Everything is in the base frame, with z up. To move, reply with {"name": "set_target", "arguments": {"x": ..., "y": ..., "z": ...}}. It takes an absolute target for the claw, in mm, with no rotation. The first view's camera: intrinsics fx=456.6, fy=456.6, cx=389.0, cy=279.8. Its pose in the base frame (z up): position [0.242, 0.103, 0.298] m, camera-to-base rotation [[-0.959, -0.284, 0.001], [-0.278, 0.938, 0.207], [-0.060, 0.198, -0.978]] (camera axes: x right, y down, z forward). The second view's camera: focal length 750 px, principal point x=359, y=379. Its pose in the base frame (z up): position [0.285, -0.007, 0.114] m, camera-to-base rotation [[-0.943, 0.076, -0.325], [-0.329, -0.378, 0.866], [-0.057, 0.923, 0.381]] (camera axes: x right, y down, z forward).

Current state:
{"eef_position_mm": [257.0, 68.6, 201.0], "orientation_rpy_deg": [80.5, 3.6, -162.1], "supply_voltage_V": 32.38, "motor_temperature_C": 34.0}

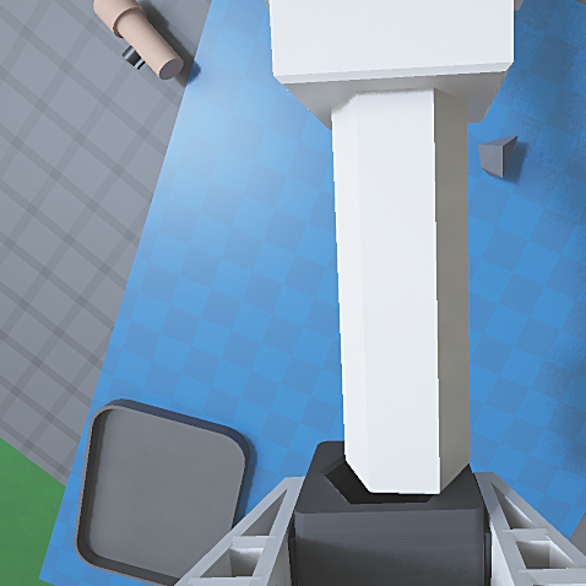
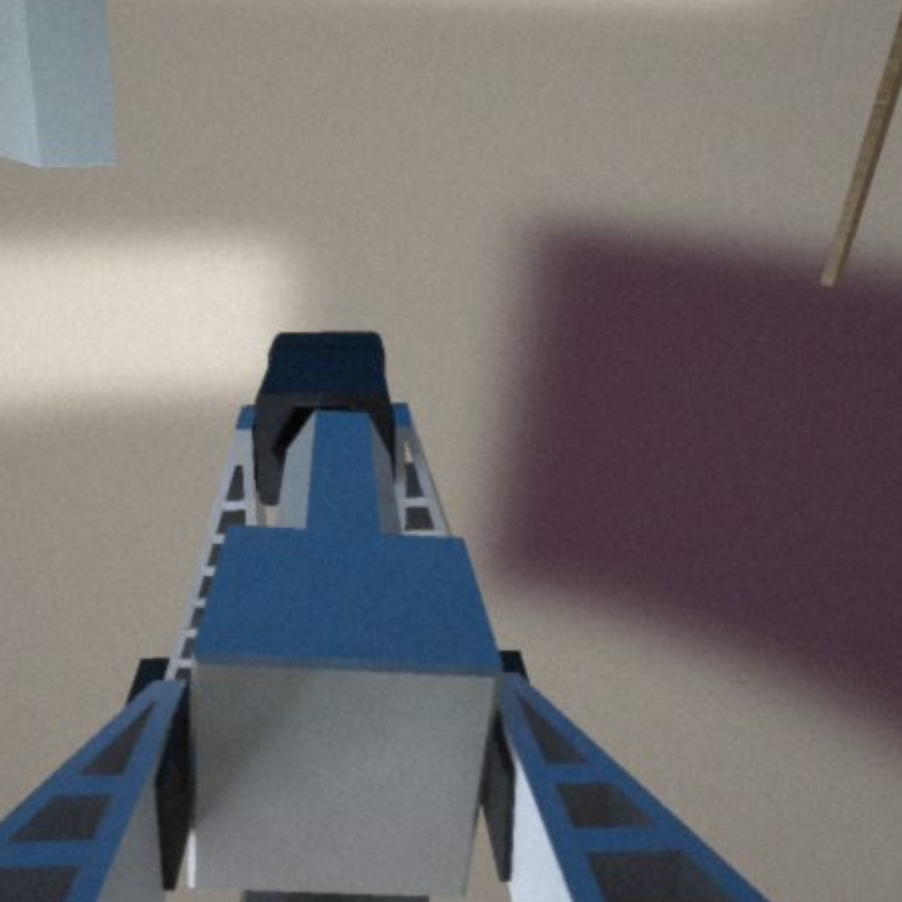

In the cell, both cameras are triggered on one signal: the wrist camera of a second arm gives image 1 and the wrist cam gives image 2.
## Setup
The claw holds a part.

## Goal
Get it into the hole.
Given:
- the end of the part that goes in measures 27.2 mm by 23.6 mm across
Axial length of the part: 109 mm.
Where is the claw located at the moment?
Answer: [257.0, 68.6, 201.0]
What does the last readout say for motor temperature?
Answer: 34.0 C
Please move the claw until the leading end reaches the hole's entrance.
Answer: {"name": "set_target", "arguments": {"x": 260.4, "y": 71.0, "z": 201.3}}
